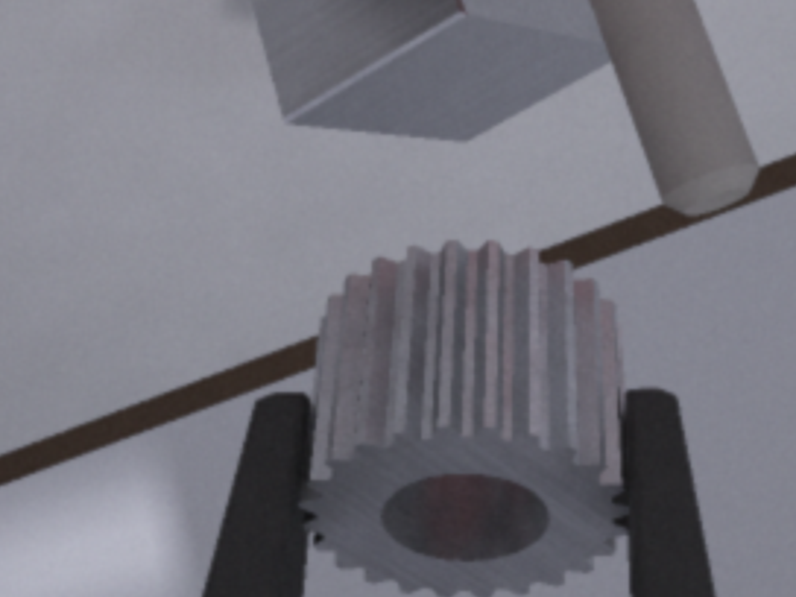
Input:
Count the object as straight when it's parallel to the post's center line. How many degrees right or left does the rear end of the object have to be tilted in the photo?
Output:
13° right.
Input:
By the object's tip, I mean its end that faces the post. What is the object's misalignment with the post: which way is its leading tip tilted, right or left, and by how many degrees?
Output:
Right, 13 degrees
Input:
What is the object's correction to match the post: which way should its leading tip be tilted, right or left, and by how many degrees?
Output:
Left, 13 degrees
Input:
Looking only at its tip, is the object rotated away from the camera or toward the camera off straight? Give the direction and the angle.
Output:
Away from the camera, 28°
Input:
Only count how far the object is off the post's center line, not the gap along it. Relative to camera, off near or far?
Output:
Near
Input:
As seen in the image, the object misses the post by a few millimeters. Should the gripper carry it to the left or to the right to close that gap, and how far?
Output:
To the right, 25.9 mm
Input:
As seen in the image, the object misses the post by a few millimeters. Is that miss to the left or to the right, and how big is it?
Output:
To the left, 25.9 mm
